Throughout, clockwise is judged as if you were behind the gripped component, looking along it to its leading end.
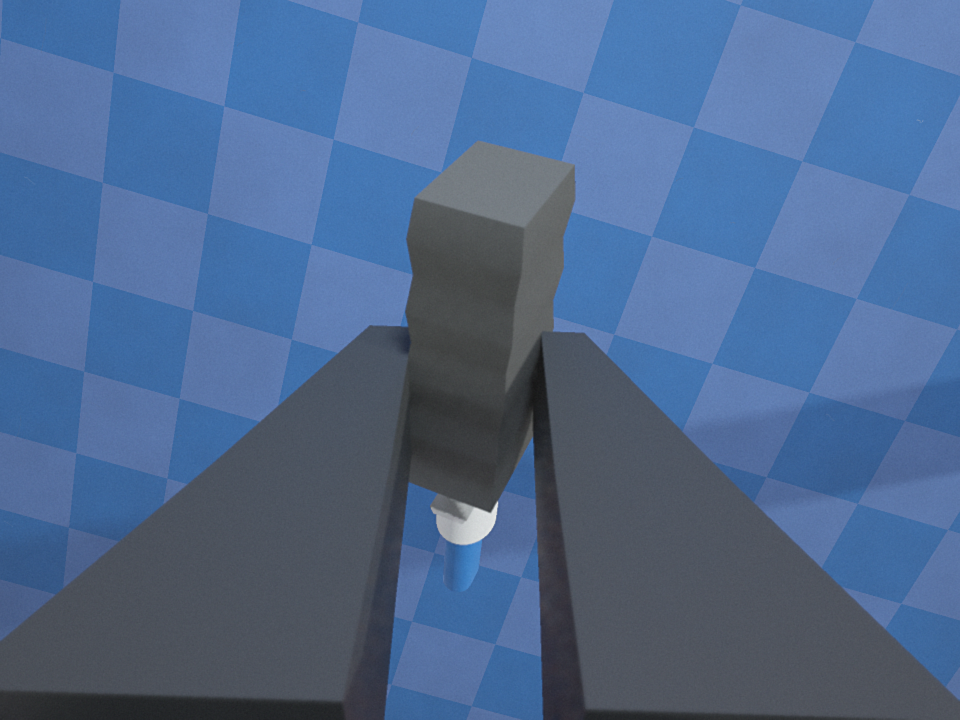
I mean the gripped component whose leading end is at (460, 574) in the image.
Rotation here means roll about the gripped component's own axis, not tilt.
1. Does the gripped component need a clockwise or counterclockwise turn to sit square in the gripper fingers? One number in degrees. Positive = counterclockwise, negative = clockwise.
22
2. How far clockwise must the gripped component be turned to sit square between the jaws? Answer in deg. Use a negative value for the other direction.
-22
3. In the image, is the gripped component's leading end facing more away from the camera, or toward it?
Away
